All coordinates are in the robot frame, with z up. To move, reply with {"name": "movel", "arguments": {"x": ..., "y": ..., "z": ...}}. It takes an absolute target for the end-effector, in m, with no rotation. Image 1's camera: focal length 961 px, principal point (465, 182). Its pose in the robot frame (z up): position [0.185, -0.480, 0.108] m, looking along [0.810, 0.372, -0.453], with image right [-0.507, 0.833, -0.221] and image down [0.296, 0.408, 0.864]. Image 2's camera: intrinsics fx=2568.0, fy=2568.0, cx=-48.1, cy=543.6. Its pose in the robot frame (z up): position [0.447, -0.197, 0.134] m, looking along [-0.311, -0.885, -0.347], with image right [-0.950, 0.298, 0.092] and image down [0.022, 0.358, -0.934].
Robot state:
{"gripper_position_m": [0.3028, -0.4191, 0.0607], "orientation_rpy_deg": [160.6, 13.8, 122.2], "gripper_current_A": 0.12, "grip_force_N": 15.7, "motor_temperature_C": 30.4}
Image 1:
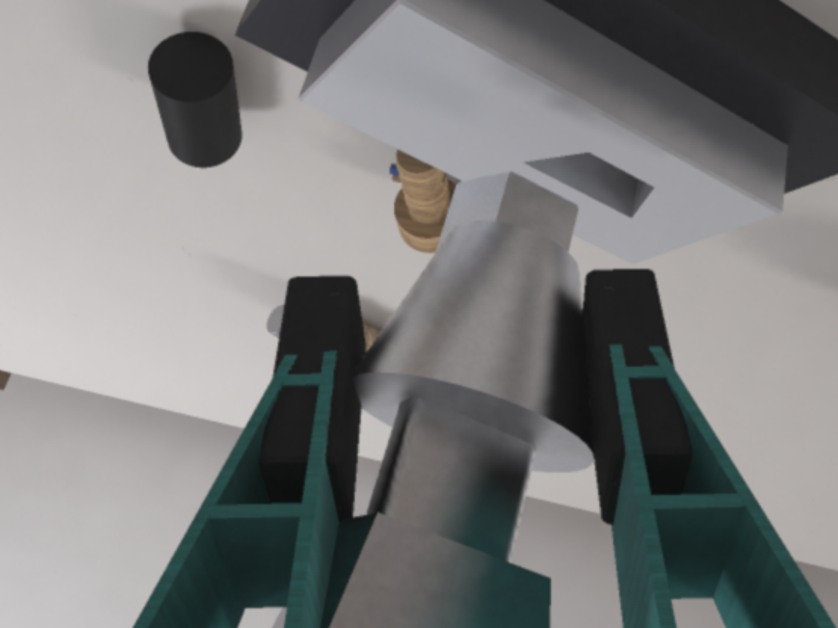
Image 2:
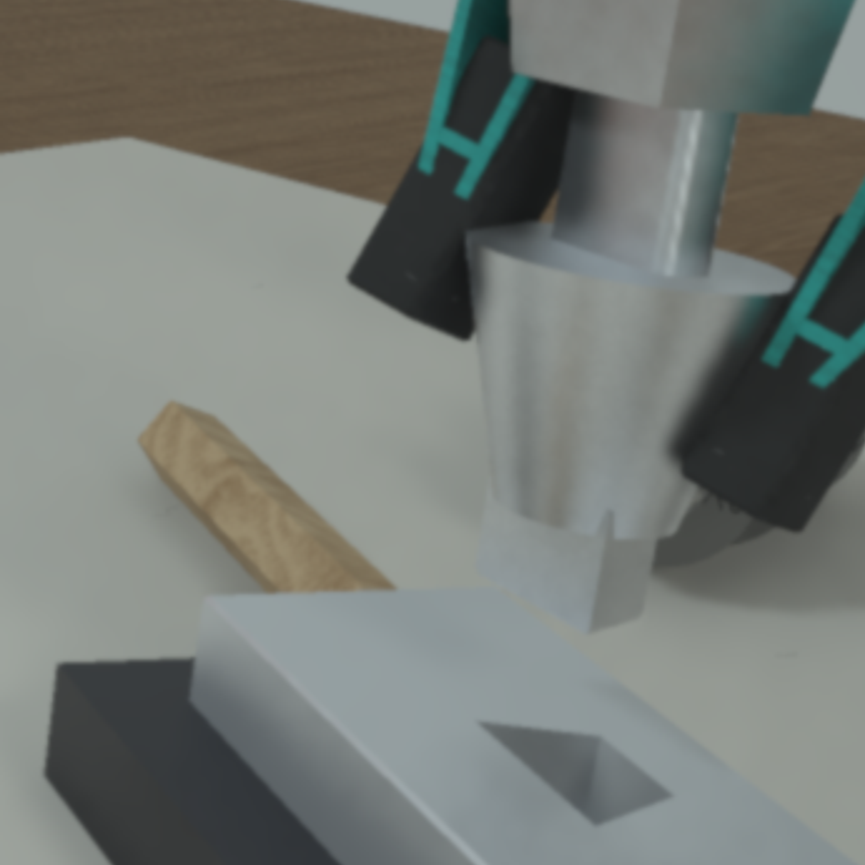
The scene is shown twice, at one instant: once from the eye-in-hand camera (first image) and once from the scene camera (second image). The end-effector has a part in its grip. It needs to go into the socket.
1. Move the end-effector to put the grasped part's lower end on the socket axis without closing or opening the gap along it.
{"name": "movel", "arguments": {"x": 0.3073, "y": -0.4039, "z": 0.0607}}
